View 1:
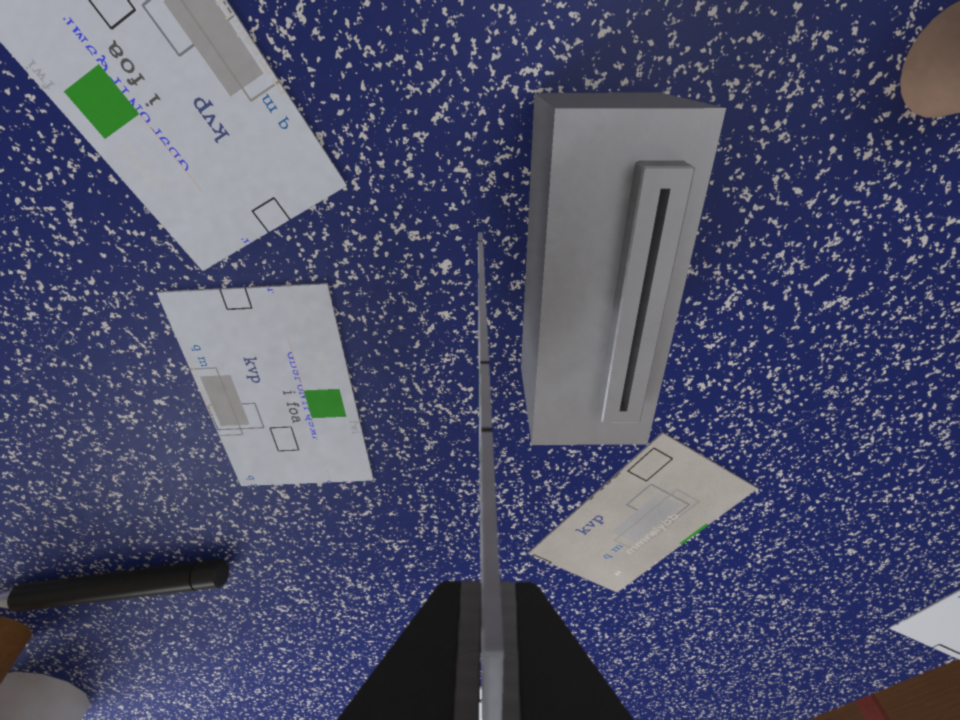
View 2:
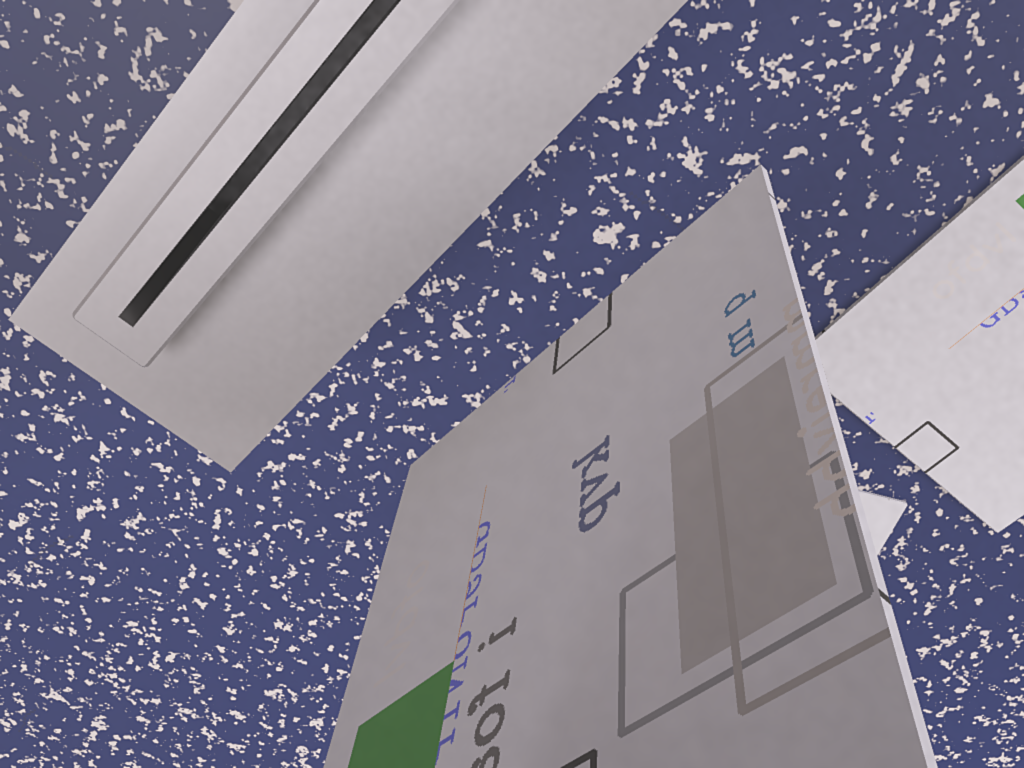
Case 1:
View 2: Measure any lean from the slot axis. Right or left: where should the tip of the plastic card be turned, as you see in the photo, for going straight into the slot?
left

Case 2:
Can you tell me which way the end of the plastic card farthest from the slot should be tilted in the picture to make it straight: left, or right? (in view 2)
Right

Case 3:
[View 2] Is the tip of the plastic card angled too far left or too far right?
Too far right

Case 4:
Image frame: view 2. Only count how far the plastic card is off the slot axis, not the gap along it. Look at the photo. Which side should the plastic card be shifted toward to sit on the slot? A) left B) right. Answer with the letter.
A

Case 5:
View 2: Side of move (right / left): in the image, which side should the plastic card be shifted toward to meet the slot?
Left

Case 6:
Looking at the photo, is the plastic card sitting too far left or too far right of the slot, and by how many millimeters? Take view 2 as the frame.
Too far right, 36.1 mm

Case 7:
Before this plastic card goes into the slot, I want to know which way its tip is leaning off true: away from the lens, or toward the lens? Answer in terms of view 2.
Toward the lens

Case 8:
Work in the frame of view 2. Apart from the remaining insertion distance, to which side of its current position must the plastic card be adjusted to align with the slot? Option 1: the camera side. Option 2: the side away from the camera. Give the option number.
1

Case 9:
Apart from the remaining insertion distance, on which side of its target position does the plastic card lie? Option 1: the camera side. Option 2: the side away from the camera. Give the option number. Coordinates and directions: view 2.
2
